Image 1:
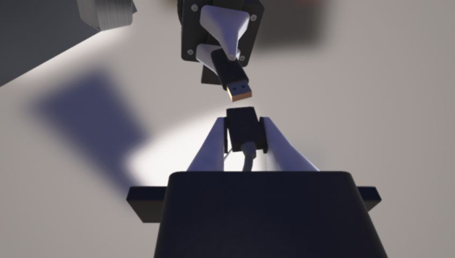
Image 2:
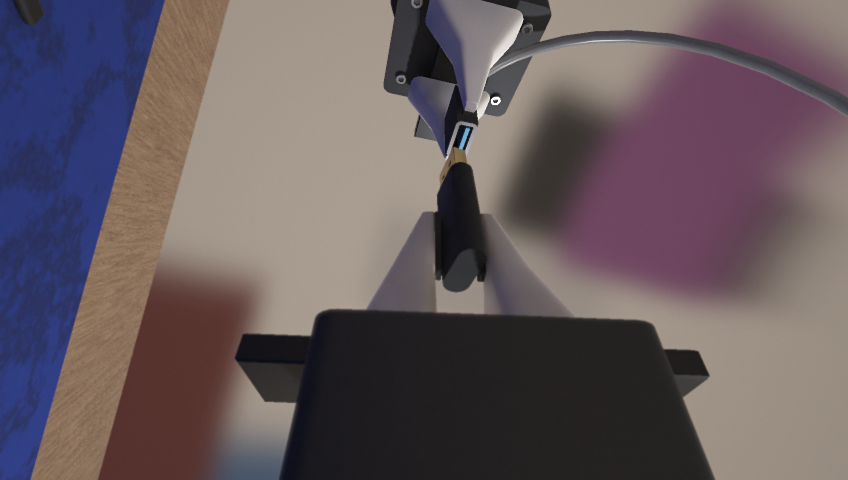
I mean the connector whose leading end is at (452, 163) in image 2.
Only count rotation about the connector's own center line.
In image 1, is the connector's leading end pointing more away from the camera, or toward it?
toward
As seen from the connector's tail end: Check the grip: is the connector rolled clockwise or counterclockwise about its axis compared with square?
clockwise
